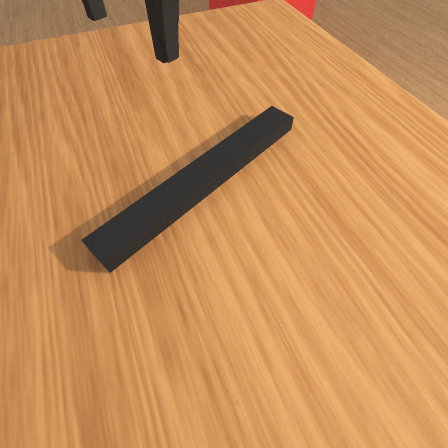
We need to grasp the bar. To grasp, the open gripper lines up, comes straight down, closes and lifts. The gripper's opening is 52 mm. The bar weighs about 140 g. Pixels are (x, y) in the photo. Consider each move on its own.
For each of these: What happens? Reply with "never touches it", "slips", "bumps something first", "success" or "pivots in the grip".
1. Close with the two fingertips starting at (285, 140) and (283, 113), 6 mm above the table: slips
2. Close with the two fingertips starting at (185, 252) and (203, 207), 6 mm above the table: never touches it
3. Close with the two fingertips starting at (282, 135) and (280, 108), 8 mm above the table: slips
